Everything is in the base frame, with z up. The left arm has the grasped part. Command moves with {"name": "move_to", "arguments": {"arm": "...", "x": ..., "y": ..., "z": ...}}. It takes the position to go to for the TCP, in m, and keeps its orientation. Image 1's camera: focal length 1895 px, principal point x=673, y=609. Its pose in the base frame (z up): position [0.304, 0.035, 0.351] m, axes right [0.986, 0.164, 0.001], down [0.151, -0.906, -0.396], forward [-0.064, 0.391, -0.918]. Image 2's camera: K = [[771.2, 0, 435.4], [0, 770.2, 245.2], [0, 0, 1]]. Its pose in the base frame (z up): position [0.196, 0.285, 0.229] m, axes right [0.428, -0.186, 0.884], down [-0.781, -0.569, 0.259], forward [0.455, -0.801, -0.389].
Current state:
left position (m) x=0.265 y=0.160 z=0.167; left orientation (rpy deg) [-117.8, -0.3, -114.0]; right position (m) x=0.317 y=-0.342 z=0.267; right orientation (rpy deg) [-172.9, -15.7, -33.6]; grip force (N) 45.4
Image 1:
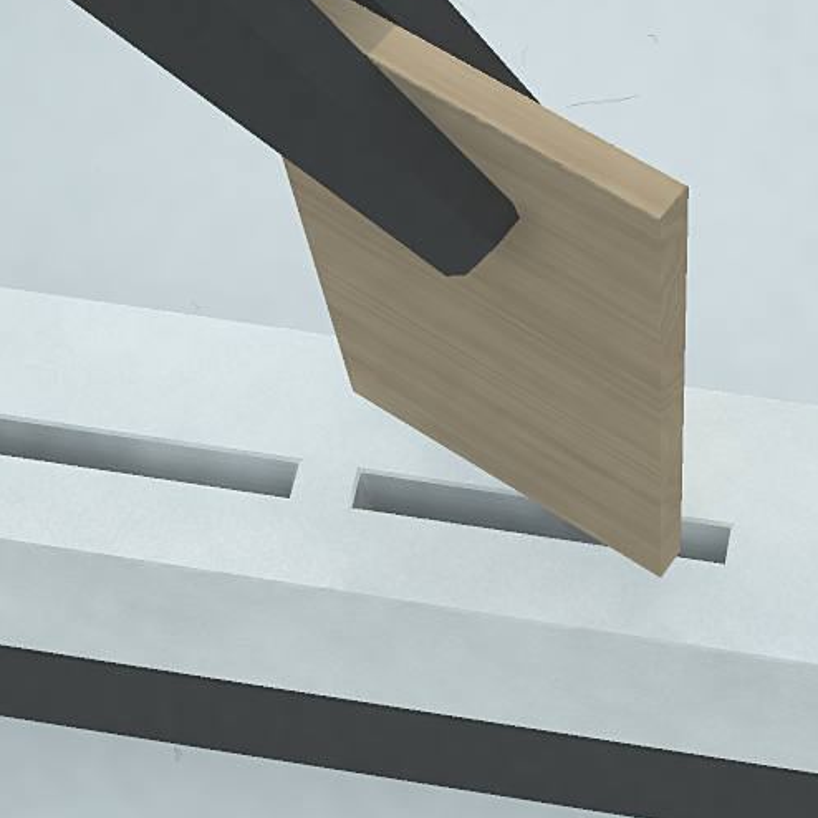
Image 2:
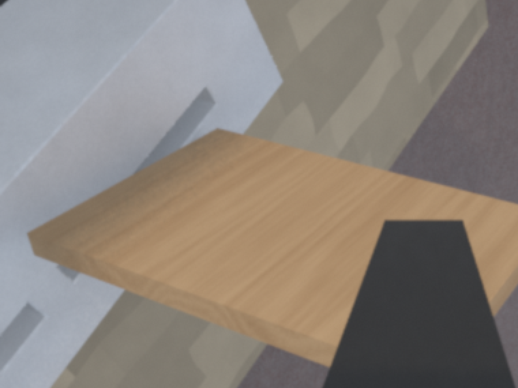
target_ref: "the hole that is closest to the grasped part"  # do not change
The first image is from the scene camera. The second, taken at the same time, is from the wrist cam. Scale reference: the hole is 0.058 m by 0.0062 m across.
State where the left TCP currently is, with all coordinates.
x=0.265 y=0.160 z=0.167
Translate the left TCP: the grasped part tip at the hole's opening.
{"name": "move_to", "arguments": {"arm": "left", "x": 0.270, "y": 0.155, "z": 0.163}}
